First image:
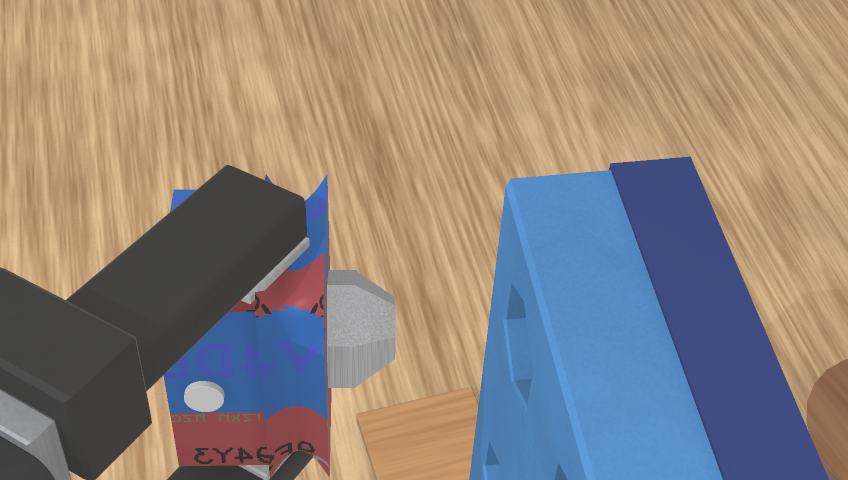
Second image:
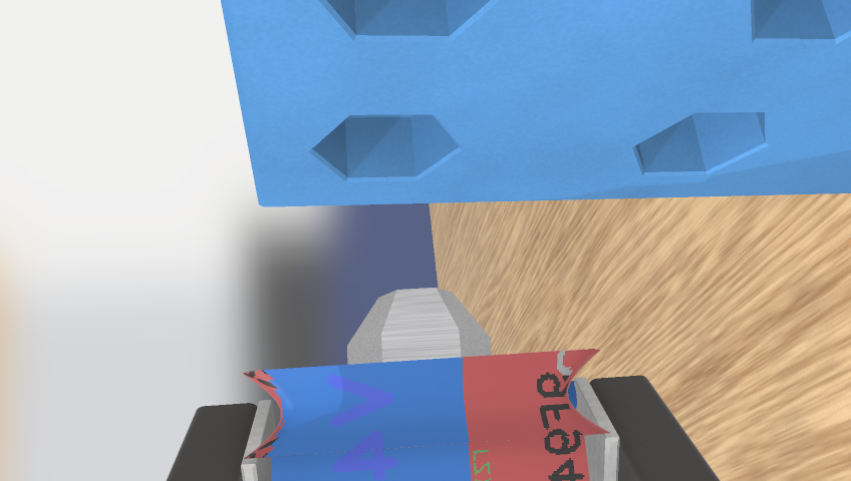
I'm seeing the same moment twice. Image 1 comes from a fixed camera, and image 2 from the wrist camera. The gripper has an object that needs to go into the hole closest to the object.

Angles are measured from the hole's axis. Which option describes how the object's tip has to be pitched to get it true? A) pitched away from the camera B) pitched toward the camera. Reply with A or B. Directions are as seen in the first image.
A
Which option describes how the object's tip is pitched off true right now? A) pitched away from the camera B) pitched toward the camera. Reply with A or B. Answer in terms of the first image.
B
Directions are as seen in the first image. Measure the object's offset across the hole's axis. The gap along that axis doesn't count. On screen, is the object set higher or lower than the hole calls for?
higher
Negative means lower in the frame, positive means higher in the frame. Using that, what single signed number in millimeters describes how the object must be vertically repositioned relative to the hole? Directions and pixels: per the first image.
-6.2 mm
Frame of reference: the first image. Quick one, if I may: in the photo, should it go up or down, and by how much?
Down, 6.2 mm
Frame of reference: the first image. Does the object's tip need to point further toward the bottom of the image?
No
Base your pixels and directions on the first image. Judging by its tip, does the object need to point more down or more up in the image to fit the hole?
up
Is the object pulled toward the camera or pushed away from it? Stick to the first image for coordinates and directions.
pushed
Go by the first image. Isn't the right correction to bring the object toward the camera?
Yes
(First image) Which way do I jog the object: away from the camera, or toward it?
toward
